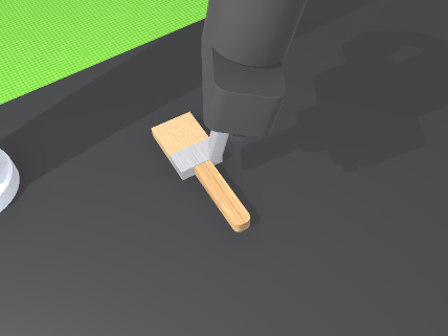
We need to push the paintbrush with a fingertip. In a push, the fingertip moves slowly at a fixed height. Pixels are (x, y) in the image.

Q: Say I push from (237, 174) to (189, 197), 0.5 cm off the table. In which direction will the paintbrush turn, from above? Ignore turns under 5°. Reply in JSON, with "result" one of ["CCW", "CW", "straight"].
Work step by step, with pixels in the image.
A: In the image, it goes mostly left.
The center of mass is at (198, 162).
The push's line passes below the center of mass.
Pushing left, below the center of mass, turns it clockwise.
Answer: {"result": "CW"}
